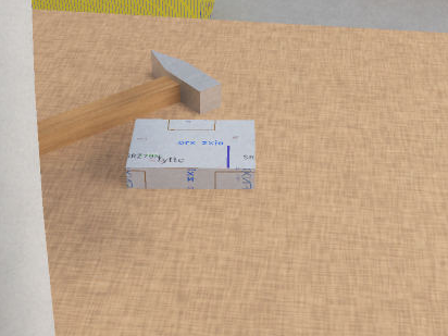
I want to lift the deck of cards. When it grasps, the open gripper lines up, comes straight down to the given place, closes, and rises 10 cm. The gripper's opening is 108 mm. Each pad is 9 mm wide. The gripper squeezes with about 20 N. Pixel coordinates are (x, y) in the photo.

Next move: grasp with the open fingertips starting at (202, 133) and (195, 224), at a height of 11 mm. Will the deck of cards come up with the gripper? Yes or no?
No
